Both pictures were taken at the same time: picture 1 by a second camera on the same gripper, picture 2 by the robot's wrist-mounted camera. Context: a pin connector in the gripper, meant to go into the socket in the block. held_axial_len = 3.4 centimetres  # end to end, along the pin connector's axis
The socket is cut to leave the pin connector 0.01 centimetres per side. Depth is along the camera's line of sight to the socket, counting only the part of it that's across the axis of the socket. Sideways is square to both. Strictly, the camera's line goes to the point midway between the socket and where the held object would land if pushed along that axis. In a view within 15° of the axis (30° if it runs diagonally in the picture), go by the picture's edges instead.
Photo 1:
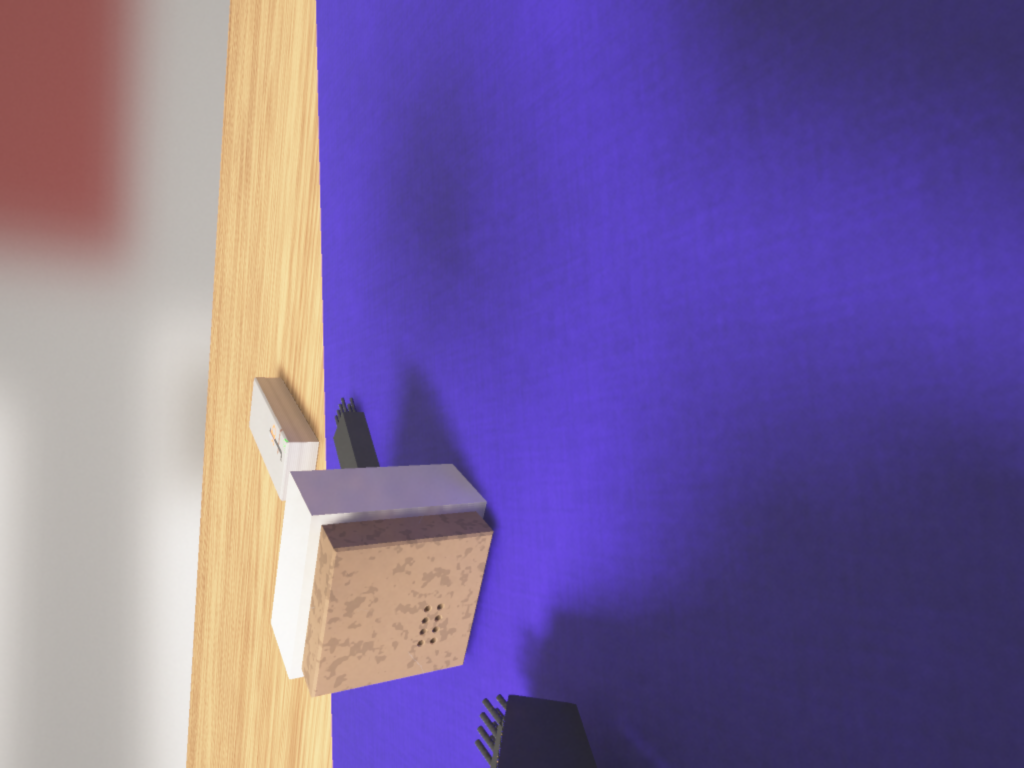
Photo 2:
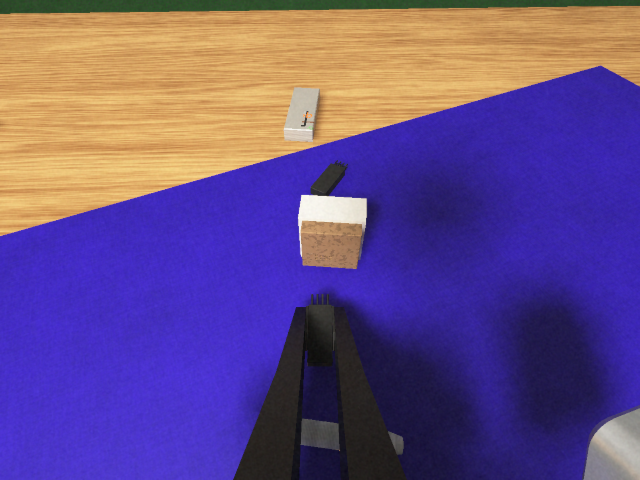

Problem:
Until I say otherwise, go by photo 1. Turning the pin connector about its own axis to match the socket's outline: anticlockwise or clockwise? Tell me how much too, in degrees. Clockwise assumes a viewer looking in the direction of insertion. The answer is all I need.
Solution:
0°
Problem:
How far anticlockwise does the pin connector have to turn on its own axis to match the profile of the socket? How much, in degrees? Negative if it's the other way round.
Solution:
0
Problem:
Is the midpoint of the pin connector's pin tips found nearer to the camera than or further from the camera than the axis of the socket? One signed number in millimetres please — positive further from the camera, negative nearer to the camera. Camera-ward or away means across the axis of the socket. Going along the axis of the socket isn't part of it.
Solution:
0.0
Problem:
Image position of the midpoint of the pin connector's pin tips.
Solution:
[488, 719]
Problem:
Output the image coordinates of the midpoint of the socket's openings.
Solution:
[430, 625]
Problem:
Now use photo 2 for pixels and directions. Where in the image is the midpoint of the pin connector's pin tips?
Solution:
[319, 295]
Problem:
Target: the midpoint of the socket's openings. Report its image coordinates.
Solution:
[323, 257]
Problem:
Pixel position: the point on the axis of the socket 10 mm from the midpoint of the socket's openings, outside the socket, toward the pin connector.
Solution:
[322, 273]
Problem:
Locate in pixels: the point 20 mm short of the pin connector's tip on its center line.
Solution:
[319, 334]
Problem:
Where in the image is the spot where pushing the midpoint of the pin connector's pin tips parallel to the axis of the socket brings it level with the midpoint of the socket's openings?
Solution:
[323, 257]
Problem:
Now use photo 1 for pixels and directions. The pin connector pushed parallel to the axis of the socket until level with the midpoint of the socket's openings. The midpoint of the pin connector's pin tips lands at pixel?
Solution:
[430, 625]
